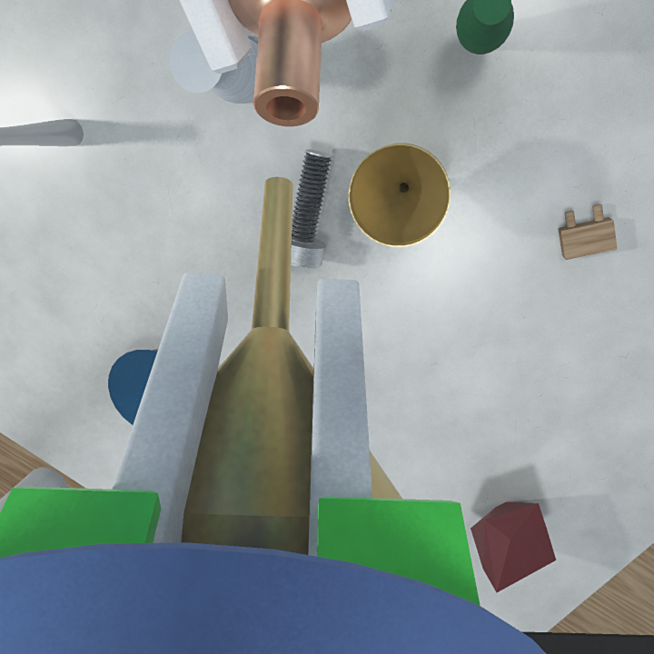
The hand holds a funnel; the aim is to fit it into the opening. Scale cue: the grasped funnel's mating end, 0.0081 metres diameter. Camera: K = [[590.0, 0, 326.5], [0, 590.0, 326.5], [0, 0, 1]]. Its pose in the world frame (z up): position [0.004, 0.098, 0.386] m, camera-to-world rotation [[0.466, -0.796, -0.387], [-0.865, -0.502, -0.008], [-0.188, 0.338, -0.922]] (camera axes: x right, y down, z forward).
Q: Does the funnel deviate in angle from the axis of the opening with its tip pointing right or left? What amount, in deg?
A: 0.0°
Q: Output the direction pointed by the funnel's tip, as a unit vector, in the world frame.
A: [0.69, 0.46, -0.57]
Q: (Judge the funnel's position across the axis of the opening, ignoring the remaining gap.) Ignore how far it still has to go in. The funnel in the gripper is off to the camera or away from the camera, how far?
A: To the camera, 5.0 mm.
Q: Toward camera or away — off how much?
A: 5.0 mm toward the camera.
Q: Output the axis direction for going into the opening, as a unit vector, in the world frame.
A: [0.69, 0.45, -0.57]
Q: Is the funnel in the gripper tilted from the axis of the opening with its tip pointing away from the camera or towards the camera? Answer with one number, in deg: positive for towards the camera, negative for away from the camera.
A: 0.1
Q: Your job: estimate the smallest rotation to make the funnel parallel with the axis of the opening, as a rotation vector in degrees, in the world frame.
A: [0, 0, 0]
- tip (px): (278, 183)
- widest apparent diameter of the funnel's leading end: 28 px
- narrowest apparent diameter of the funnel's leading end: 13 px
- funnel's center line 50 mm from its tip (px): (266, 402)
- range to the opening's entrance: 15.6 cm
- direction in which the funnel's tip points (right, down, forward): [0.03, -0.97, 0.25]
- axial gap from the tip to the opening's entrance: 23.3 mm
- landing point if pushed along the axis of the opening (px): (284, 95)
